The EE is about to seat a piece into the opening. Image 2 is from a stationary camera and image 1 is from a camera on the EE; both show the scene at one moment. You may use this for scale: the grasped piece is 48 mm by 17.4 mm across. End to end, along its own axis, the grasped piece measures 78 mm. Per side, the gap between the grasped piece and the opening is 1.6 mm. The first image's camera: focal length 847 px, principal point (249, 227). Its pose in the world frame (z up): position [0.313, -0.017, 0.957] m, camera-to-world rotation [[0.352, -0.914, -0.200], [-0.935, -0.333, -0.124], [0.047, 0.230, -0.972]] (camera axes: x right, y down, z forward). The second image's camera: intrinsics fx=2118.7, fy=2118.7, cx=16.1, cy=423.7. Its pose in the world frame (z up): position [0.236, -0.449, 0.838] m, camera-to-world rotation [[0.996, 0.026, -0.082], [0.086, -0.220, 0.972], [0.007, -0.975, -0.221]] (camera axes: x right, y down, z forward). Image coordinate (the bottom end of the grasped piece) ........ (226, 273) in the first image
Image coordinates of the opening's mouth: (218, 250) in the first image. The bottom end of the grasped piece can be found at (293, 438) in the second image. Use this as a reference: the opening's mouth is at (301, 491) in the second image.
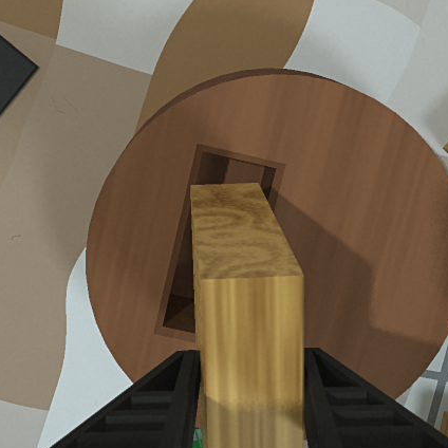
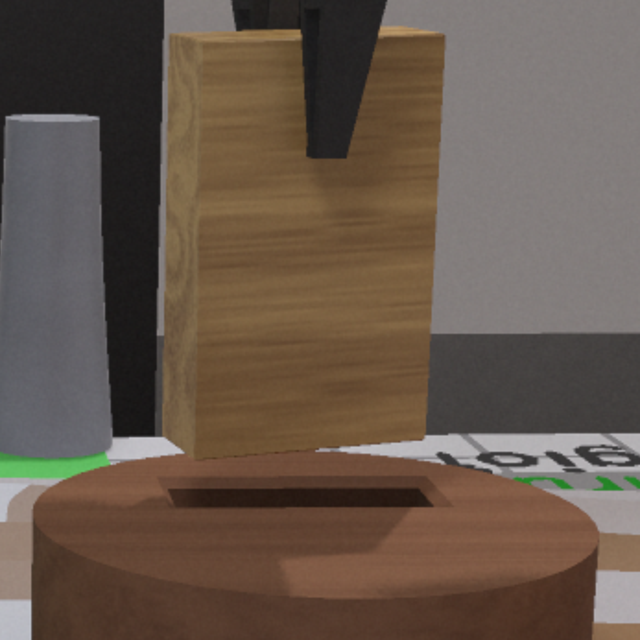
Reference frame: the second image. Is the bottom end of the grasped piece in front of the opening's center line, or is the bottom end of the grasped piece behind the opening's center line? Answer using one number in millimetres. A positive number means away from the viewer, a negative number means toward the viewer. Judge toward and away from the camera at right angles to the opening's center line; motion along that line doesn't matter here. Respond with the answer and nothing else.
-3.1
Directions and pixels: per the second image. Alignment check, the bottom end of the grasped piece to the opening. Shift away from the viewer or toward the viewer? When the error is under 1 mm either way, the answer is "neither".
away
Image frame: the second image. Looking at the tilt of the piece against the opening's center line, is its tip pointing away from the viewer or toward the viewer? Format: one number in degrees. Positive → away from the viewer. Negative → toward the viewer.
3
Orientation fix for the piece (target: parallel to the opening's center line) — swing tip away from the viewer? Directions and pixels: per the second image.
no
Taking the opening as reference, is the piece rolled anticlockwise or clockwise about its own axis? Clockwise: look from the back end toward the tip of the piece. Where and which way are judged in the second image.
anticlockwise
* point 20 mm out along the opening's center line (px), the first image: (219, 271)
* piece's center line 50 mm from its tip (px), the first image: (241, 346)
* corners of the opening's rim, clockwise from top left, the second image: (167, 478), (418, 478), (442, 504), (178, 505)
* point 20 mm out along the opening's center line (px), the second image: (305, 392)
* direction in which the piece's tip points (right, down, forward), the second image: [0.00, 0.96, 0.27]
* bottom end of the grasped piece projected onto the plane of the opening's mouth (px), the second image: (291, 495)
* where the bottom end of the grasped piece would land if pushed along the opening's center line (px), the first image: (225, 261)
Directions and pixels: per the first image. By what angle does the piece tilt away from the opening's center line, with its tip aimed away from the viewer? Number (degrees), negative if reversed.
-1
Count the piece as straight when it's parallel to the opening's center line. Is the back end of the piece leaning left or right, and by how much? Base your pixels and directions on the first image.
Right, 2°
